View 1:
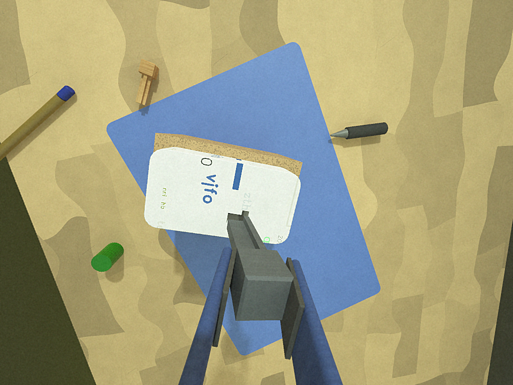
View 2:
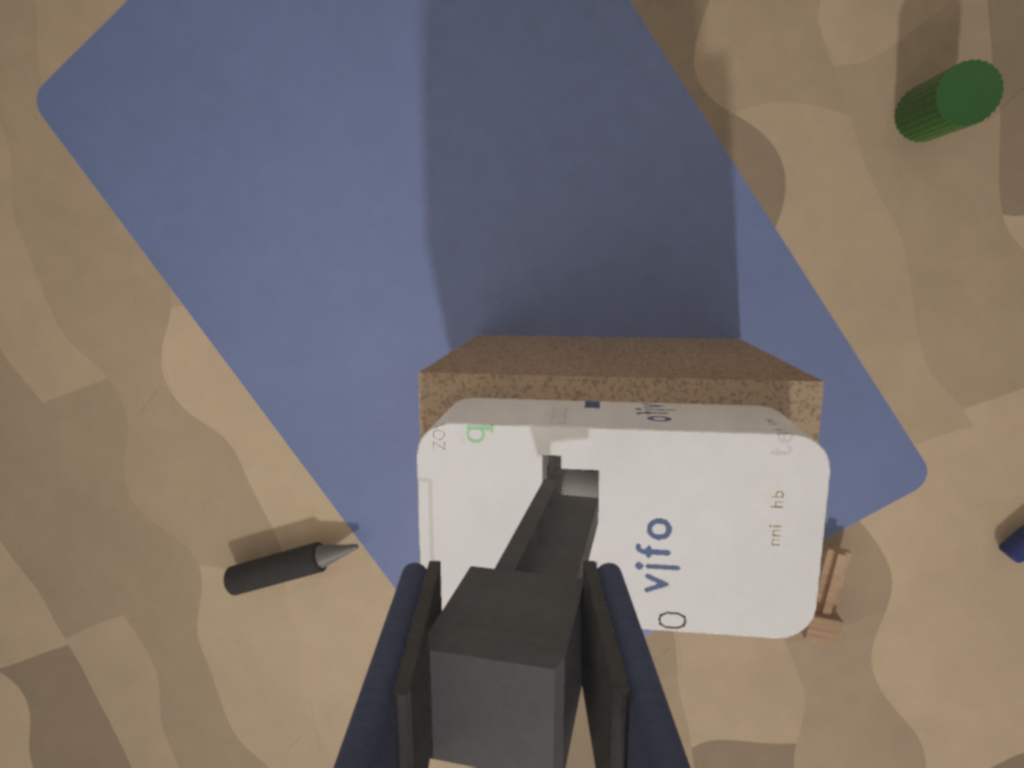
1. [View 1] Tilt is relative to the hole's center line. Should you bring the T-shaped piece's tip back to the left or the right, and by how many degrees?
The right, 6°
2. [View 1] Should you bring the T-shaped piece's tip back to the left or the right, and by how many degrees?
The right, 6°
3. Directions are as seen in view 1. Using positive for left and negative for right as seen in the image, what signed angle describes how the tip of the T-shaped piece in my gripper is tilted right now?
6°
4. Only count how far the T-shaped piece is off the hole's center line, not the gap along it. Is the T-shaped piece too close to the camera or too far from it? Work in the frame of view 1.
Too close
